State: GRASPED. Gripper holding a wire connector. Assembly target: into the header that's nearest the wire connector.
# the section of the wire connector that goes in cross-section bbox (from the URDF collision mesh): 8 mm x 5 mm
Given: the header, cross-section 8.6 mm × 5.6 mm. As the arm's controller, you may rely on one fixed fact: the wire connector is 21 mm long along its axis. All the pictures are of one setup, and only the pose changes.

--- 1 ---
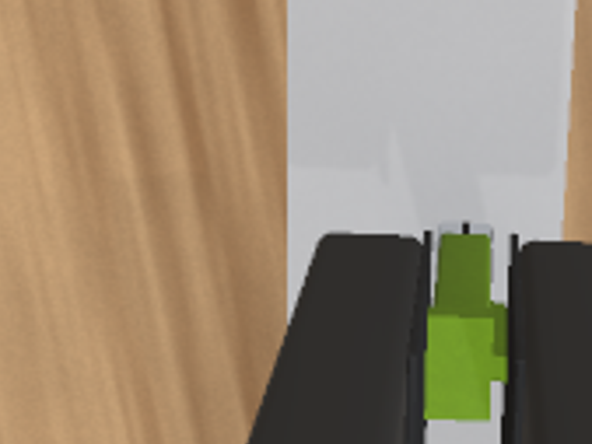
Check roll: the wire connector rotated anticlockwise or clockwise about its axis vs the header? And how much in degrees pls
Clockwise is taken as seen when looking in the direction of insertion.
0°
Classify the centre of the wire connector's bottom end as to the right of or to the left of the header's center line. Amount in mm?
0 mm
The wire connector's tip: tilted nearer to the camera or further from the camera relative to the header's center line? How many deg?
0°
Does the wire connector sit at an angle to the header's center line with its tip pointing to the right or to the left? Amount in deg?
0°
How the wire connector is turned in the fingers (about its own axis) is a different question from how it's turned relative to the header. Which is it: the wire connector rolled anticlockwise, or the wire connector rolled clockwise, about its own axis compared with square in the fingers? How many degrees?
0°
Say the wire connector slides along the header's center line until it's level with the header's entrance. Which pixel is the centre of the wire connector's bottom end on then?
(464,262)

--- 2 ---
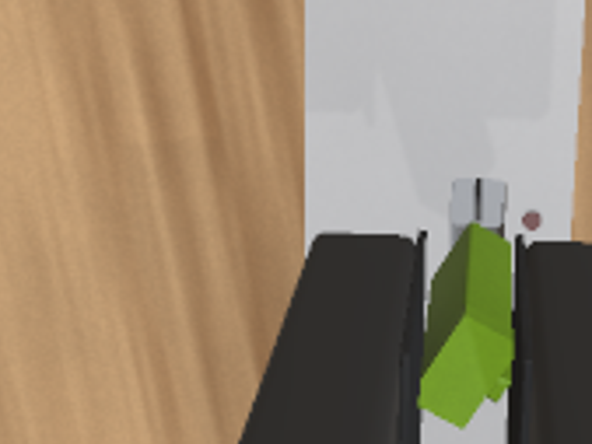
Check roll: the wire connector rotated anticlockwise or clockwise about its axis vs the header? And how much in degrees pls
29° clockwise
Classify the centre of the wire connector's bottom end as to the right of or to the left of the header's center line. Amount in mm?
0 mm
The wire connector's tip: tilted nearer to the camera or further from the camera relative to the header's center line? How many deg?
3° nearer
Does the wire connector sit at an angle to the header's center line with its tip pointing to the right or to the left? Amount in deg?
1° right
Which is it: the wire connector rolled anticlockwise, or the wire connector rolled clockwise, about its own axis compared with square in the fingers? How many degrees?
29° clockwise
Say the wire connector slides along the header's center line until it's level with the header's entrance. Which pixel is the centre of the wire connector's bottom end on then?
(472,238)

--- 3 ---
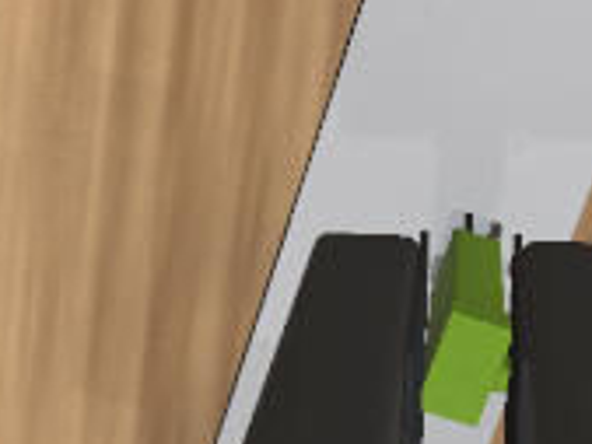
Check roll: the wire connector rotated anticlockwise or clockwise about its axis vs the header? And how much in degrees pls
0°
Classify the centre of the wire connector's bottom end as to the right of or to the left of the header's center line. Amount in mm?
0 mm
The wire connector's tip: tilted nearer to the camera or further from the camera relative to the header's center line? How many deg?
0°
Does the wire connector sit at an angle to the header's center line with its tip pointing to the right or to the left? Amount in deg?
0°
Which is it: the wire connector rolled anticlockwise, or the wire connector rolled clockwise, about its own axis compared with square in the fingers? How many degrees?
17° clockwise
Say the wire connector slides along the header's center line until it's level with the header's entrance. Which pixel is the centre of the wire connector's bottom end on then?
(465,253)

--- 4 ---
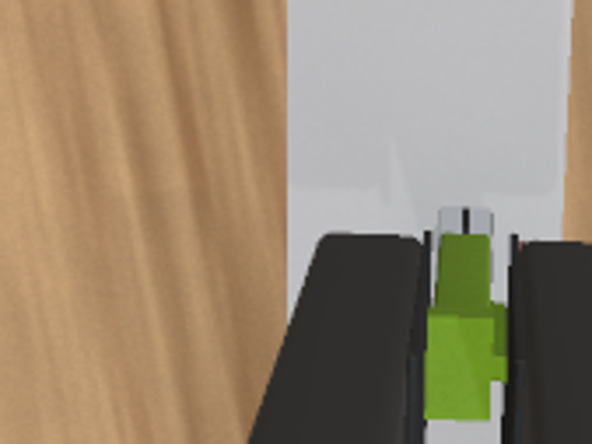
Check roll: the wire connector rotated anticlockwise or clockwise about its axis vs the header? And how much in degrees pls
0°
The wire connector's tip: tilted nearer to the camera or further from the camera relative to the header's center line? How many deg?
3° nearer
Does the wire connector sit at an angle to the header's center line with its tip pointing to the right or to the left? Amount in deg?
0°
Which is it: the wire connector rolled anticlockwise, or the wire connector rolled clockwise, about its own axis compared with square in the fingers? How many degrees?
0°
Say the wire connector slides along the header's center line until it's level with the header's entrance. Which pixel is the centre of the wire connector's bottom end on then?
(464,265)

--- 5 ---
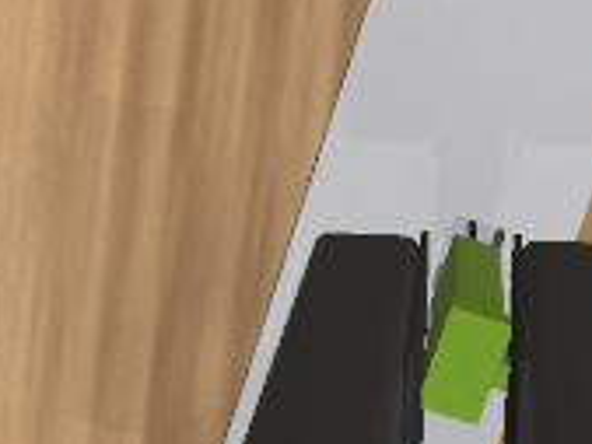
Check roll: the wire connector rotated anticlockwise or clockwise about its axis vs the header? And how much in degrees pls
0°
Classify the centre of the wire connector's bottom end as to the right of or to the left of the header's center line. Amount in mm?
0 mm
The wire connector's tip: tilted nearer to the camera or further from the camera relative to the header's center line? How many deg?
0°
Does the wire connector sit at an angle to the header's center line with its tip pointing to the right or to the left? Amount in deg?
0°
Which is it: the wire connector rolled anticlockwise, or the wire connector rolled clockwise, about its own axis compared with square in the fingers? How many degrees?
17° clockwise
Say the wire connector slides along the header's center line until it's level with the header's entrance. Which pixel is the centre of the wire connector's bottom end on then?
(465,260)

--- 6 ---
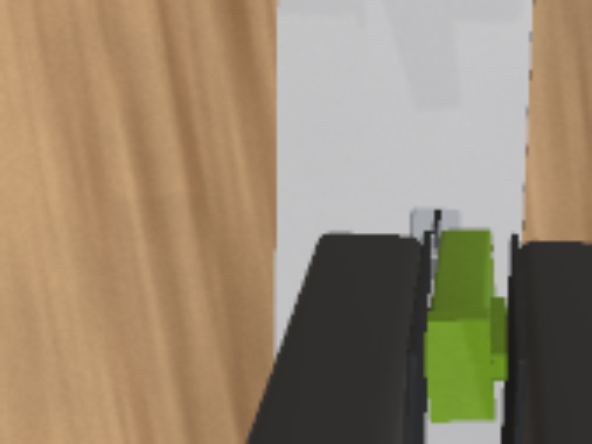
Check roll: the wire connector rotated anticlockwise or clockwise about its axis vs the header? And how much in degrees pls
6° anticlockwise
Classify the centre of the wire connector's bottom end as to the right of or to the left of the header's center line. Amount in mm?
4 mm right
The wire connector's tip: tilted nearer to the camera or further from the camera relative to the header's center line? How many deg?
6° nearer
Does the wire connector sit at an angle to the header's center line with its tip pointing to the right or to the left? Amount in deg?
1° right
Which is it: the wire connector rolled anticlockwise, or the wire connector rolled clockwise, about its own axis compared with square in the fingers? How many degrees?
6° anticlockwise
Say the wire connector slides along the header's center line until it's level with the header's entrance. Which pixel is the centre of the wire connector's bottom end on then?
(470,218)
